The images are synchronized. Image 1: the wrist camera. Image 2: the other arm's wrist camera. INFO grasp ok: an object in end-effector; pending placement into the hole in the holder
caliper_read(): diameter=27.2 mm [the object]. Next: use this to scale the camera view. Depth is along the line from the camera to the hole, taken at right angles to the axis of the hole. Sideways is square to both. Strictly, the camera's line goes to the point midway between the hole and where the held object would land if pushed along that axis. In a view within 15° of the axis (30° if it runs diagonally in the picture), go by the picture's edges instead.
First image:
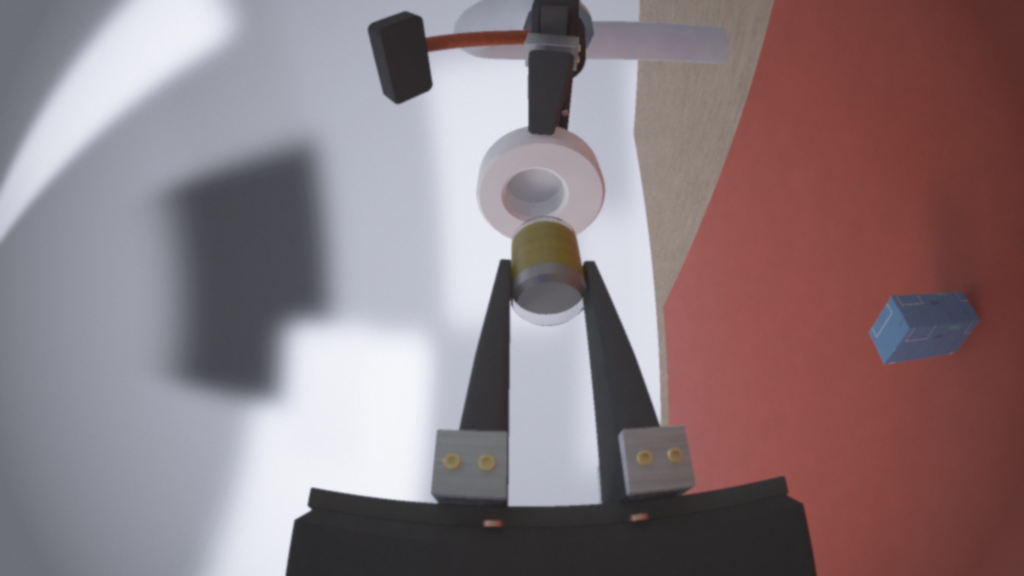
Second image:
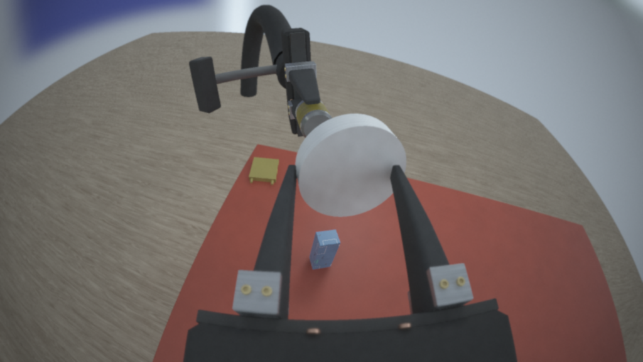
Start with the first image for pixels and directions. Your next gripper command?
Move the object 2.6 mm left and 8.8 mm away from the camera. Then push it straight in.
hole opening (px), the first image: (535, 196)
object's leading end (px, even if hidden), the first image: (544, 239)
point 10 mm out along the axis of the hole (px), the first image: (535, 207)
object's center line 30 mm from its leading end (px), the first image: (548, 292)
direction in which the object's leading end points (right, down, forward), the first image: [0.00, -0.72, 0.69]
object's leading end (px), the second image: (318, 128)
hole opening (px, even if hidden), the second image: (345, 156)
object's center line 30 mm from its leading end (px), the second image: (311, 113)
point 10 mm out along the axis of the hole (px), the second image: (341, 148)
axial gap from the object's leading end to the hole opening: 45.3 mm
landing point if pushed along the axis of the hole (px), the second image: (331, 160)
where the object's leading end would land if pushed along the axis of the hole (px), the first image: (539, 181)
